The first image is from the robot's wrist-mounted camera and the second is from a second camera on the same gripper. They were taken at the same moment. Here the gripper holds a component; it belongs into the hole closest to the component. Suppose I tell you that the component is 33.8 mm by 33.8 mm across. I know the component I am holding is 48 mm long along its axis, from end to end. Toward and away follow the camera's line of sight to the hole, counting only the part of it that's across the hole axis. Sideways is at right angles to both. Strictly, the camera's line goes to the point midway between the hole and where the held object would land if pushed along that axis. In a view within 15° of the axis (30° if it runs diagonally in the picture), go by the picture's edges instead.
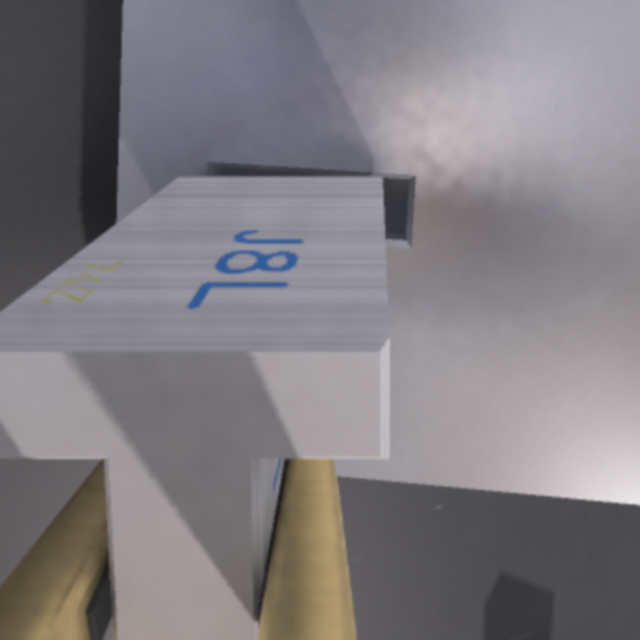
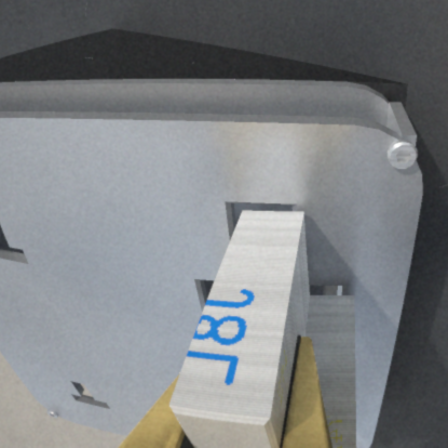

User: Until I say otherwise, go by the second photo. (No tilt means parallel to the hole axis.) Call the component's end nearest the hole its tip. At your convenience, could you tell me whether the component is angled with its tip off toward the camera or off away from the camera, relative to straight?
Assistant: Away
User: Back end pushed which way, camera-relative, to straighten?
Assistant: Away from the camera.
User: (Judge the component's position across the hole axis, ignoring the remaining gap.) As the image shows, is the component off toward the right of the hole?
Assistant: Yes
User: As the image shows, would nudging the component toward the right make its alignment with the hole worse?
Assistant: Yes
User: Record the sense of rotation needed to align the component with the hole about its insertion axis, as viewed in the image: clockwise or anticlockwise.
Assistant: clockwise
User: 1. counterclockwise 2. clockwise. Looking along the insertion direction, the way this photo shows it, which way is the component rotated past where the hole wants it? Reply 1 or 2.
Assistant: 1
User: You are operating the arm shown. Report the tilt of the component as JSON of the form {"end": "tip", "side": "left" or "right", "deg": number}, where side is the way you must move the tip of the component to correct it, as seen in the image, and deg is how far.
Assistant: {"end": "tip", "side": "left", "deg": 4}
